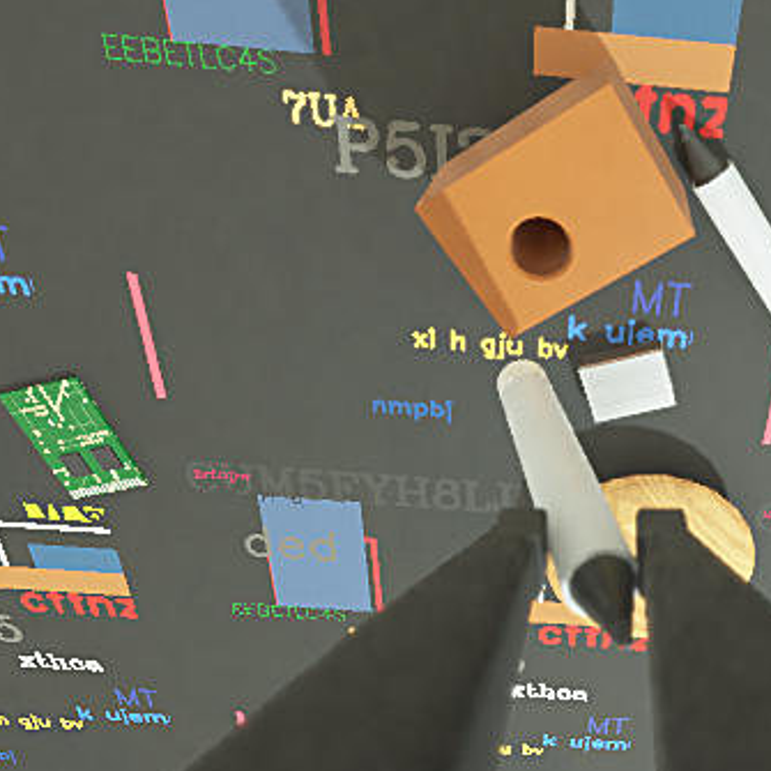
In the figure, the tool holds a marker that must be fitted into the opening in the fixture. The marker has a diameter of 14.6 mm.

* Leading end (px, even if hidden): [522, 382]
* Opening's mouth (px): [539, 248]
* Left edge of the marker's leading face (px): [501, 379]
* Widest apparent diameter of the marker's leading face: 43 px
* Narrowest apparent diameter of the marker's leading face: 40 px
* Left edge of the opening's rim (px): [508, 241]
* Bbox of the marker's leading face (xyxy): [500, 362, 543, 402]
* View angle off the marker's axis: 21°
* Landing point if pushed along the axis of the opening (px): [526, 361]
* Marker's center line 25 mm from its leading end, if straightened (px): [512, 427]
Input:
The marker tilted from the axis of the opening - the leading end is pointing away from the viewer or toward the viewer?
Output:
Away
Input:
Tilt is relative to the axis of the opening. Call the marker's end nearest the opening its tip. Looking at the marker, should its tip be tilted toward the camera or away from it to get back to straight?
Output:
toward
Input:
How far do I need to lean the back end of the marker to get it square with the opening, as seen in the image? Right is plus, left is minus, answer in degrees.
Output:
-11°
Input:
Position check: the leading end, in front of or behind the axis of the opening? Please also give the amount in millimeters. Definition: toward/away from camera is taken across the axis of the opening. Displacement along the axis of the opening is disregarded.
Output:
Behind, 36.5 mm
